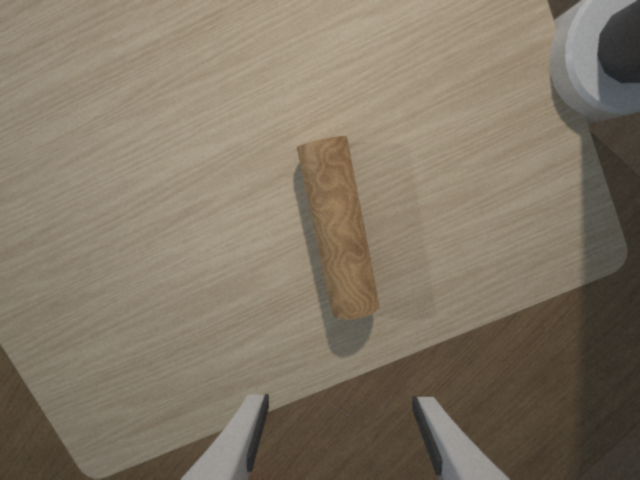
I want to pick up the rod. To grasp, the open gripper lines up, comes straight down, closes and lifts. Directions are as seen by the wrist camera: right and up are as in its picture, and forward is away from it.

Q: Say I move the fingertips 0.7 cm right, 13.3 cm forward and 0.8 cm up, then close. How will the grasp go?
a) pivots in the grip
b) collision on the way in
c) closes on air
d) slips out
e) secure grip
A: d
